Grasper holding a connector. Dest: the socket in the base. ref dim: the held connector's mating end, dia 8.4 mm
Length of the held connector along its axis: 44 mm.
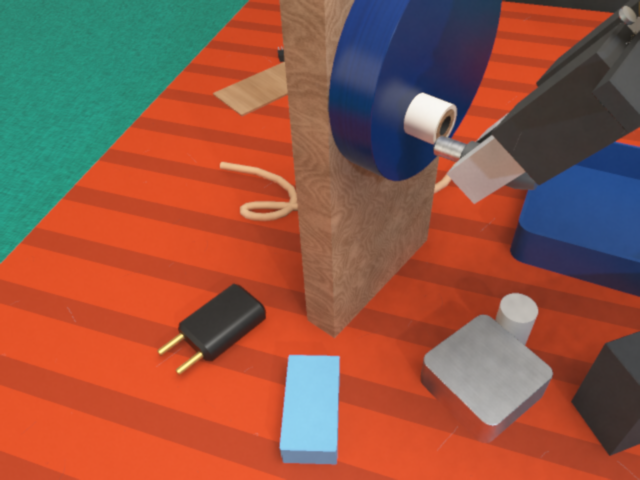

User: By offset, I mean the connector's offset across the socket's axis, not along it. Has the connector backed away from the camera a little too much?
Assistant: No

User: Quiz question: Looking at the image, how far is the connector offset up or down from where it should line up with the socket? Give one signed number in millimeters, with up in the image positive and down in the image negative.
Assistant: -8.5 mm

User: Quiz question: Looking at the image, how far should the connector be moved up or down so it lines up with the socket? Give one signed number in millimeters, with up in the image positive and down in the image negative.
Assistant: +8.5 mm

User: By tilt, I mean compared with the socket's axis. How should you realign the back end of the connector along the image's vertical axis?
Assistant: Tilt it down
